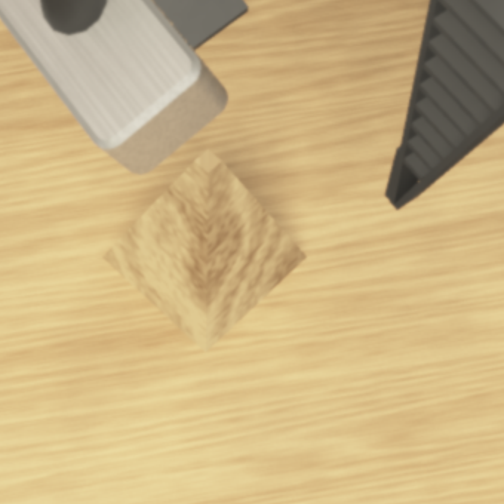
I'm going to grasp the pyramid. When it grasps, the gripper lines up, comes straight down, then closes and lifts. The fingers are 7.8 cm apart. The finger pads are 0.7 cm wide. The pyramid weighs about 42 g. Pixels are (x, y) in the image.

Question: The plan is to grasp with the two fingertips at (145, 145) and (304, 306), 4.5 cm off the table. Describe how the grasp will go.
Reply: It's held firmly, and lifts cleanly.
